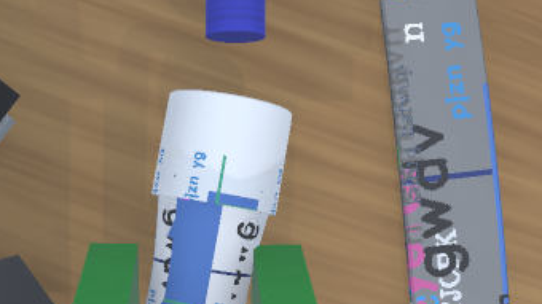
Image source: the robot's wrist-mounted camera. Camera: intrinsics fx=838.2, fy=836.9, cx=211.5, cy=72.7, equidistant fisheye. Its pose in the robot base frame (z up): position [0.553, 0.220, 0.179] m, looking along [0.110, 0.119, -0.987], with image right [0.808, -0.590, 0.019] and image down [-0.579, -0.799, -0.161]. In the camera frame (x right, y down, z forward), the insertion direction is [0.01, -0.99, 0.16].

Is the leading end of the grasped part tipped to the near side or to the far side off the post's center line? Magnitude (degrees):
1° to the far side

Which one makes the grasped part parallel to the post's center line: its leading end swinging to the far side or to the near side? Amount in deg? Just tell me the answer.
1° to the near side

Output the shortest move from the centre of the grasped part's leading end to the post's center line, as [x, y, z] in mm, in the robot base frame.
[0.8, -0.6, -3.5]

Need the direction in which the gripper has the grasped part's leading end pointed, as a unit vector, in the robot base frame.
[0.72, 0.69, -0.02]

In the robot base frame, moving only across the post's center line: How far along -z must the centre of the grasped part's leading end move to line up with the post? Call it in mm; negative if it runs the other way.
3.5

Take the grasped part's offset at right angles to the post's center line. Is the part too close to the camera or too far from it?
Too close

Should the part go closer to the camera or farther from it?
Farther

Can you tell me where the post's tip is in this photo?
(235, 37)

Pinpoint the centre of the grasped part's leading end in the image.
(231, 103)

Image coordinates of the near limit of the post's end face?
(235, 30)

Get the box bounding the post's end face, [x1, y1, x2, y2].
[205, 30, 265, 42]

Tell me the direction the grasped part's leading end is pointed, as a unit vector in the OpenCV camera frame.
[0.17, -0.97, 0.18]

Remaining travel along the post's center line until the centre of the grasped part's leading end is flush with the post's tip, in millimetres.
13.8 mm

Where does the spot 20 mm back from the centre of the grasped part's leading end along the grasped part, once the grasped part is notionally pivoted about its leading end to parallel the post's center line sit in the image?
(230, 207)

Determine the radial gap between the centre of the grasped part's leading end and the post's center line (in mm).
3.7

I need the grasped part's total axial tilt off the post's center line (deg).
10
